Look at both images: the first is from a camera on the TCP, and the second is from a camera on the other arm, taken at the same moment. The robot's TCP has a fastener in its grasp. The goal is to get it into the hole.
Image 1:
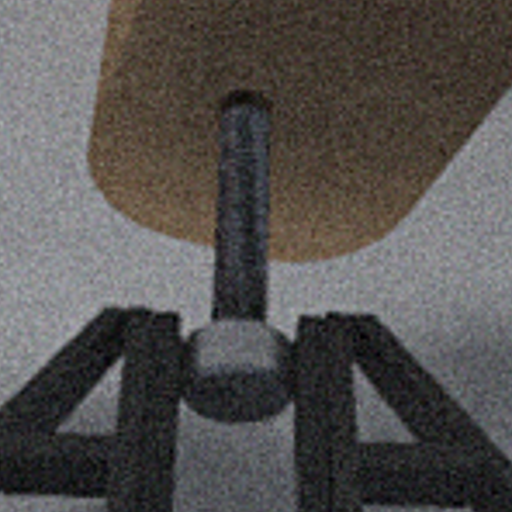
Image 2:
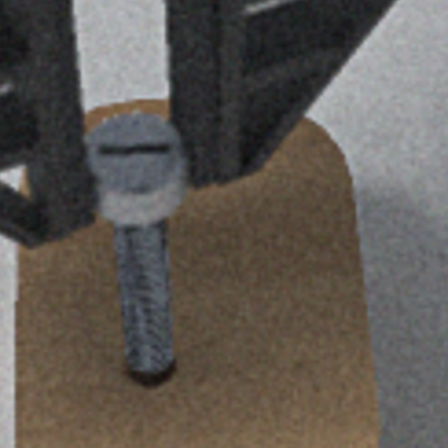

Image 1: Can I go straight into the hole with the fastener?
Yes. It's lined up and straight, so guide it straight in.
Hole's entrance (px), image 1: (245, 113)
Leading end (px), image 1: (245, 122)
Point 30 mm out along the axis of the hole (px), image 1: (236, 454)
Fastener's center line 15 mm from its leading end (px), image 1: (240, 274)
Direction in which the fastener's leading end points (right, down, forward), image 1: [0.03, -0.78, 0.62]
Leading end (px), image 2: (149, 354)
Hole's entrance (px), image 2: (150, 362)
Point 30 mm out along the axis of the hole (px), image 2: (132, 112)
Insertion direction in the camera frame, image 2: [0.04, 0.54, 0.84]
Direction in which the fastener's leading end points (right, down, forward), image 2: [0.04, 0.54, 0.84]
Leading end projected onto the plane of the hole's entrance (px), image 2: (150, 361)
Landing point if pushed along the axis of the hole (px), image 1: (245, 112)
